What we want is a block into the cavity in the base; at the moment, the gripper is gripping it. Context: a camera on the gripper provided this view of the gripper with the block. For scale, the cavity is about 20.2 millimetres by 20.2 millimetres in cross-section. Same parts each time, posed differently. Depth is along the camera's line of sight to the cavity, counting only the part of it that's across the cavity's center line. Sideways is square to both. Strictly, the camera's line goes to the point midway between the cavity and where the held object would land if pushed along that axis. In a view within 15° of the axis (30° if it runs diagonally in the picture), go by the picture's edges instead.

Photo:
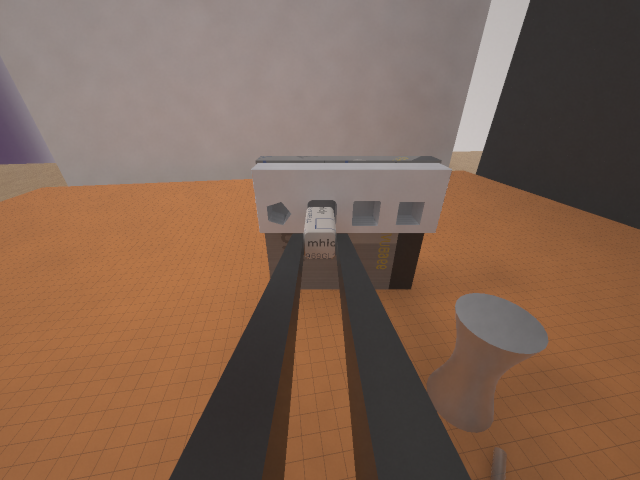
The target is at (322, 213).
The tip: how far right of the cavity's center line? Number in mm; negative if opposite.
-1.5

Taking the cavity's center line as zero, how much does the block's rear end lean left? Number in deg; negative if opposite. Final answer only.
0

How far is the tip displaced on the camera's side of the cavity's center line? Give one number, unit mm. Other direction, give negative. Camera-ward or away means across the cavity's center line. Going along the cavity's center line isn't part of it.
-2.4

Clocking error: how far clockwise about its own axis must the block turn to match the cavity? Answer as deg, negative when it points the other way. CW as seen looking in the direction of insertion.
0

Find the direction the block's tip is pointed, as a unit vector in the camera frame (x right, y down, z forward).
[0.00, -0.49, 0.87]

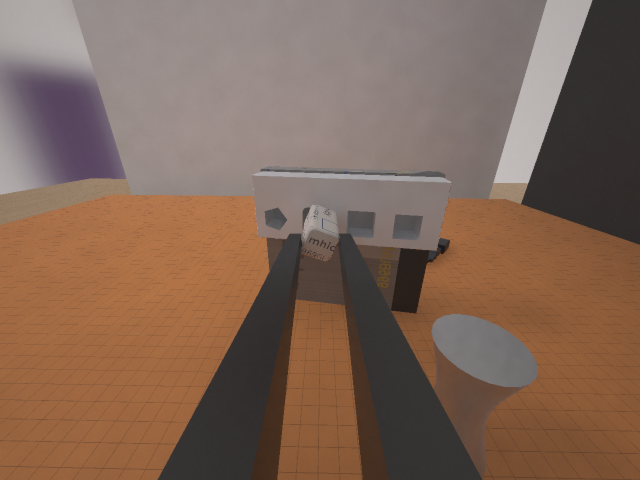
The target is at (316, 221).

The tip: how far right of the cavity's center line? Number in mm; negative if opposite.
1.1

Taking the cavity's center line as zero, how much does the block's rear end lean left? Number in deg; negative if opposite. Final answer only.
-11

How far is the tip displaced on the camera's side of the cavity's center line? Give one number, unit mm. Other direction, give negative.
3.7

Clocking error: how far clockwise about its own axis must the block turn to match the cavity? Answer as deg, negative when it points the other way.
-23

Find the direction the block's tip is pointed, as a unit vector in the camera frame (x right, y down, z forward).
[0.00, -0.49, 0.87]

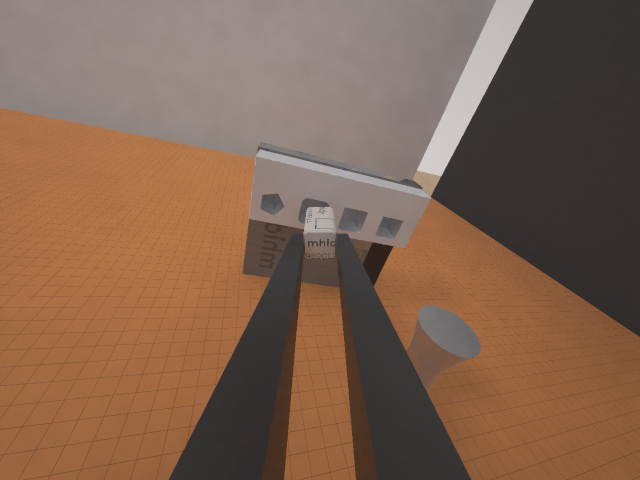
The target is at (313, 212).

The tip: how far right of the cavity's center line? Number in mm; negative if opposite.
3.8

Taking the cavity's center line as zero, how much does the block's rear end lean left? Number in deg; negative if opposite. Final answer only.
4

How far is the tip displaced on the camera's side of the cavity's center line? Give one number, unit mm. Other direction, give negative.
0.5

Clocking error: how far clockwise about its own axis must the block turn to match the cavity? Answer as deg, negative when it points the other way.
15

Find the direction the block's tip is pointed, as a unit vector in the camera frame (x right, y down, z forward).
[0.00, -0.49, 0.87]

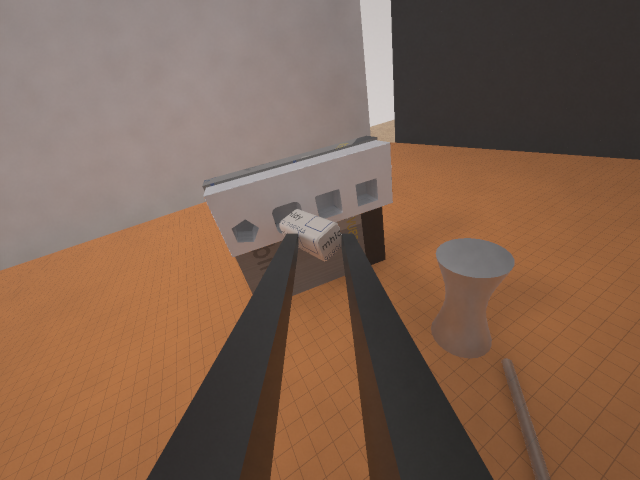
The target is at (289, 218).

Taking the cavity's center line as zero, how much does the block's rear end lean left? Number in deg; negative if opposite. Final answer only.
-22

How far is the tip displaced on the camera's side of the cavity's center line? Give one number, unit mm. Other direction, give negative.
-1.9

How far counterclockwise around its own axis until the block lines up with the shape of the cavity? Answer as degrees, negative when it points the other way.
-10

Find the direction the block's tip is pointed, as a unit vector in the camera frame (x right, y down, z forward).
[-0.68, -0.30, 0.67]

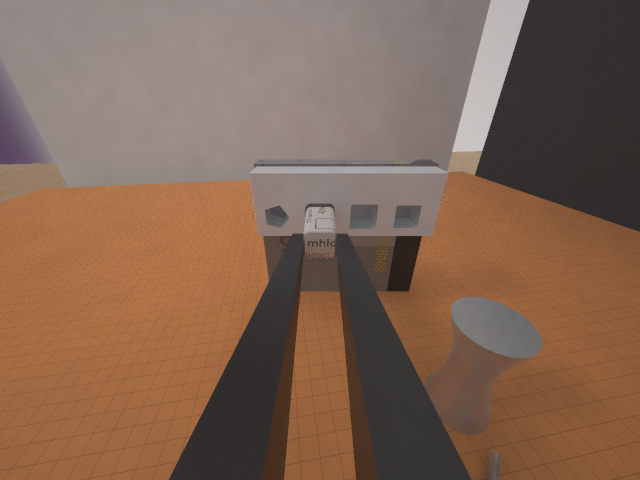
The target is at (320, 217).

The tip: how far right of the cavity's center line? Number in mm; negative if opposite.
0.0

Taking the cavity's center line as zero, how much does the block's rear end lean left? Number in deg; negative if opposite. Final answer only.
0

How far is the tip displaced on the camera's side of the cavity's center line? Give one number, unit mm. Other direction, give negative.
0.0

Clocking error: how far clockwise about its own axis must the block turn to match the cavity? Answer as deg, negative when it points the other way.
0

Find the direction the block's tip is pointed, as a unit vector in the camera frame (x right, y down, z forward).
[0.00, -0.49, 0.87]

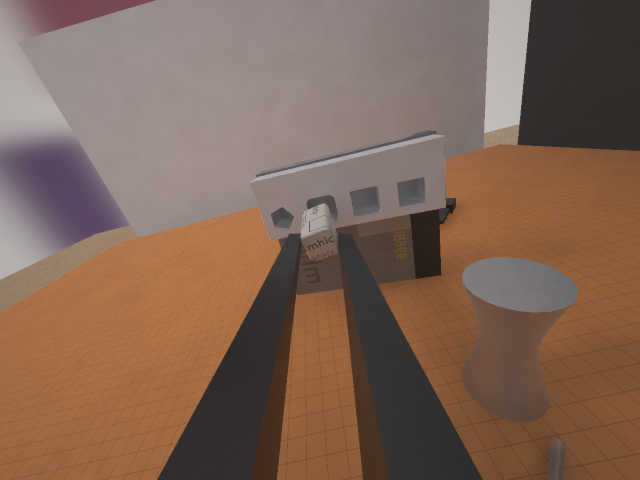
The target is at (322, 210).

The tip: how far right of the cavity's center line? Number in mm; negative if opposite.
-1.1

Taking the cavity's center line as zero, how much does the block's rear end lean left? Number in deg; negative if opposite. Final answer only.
-7

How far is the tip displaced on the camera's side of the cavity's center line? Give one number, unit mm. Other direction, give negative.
-3.2

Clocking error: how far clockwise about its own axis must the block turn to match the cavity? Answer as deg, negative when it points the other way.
10

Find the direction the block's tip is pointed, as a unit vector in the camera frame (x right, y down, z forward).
[-0.02, -0.50, 0.86]

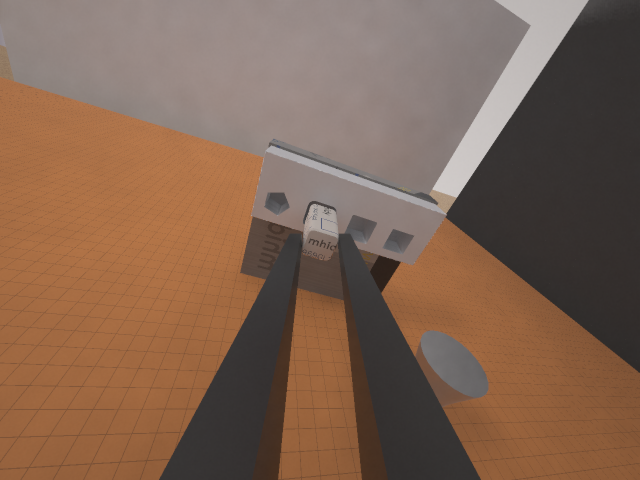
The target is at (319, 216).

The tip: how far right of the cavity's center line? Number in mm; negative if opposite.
0.5

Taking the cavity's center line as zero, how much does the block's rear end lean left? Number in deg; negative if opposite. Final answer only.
0

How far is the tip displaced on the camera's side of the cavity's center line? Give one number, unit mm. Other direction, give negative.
-0.1

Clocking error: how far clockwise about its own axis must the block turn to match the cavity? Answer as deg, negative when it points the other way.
0

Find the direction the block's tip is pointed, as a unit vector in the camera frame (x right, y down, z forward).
[0.01, -0.50, 0.86]

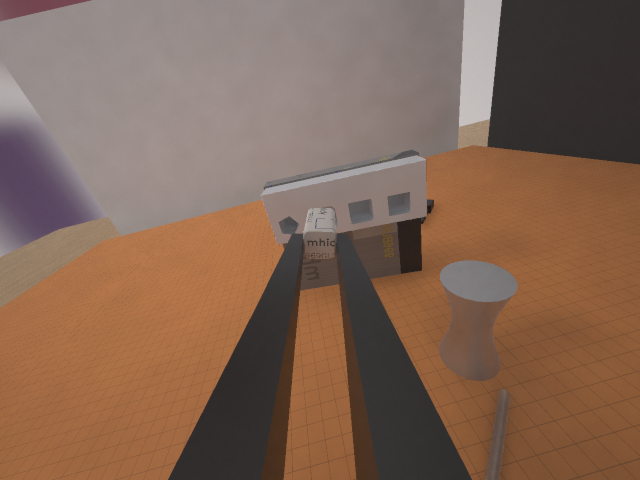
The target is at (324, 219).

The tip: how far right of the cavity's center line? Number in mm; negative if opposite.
-2.3

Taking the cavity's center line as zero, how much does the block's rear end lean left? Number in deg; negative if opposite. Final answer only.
1

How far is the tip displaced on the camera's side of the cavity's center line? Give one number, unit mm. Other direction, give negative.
12.0

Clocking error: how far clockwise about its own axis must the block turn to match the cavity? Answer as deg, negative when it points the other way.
-12

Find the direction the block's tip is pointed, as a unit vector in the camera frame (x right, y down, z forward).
[0.03, -0.46, 0.89]
